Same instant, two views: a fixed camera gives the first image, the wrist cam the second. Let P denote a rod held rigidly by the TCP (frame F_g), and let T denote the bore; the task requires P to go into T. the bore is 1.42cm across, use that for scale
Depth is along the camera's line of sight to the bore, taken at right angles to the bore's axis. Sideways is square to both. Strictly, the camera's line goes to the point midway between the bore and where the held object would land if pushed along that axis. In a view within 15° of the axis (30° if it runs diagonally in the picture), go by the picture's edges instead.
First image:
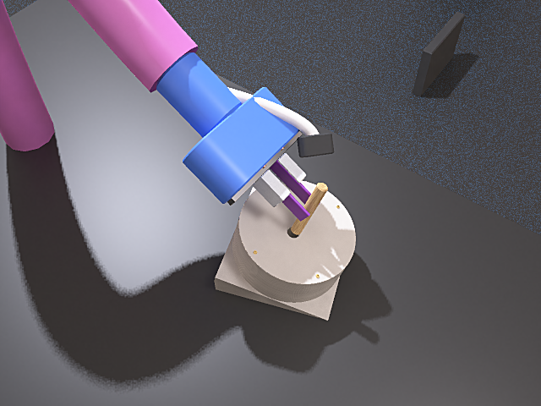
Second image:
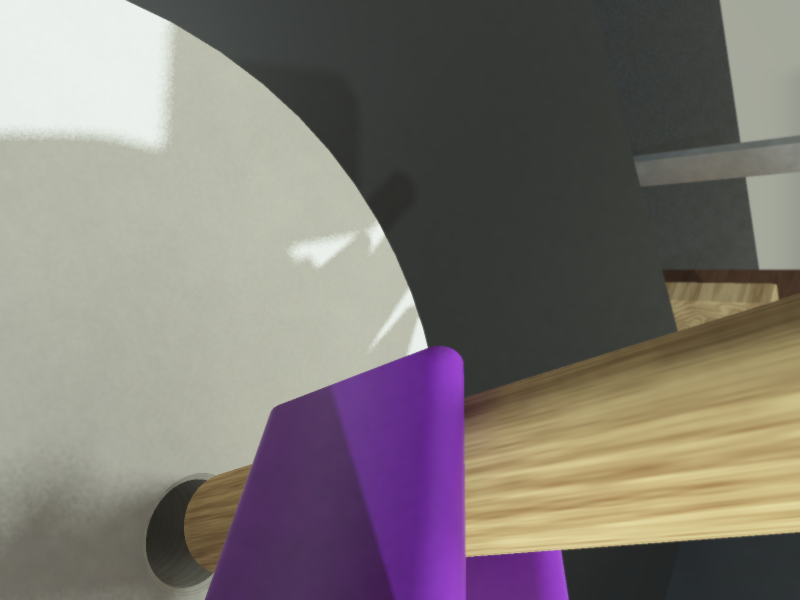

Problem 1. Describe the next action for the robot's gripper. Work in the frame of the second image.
Tilt the rod's tail end 7 degrees down in the image and 12 degrees away from the camera, pivoting on its tip. Shift the rod 1.6 mm down in the image and 0.7 mm towards the camera. Then push it straight in.
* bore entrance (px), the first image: (293, 232)
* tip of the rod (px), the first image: (295, 231)
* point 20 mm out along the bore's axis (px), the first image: (297, 223)
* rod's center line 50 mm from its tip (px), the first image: (312, 203)
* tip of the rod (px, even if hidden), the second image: (225, 522)
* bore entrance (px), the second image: (196, 532)
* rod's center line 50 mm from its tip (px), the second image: (522, 465)
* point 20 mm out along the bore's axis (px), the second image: (298, 544)
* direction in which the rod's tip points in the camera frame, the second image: [-0.67, 0.34, 0.66]
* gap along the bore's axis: 4.8 mm
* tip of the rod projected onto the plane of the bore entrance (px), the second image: (203, 520)
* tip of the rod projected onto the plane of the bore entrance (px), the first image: (294, 233)
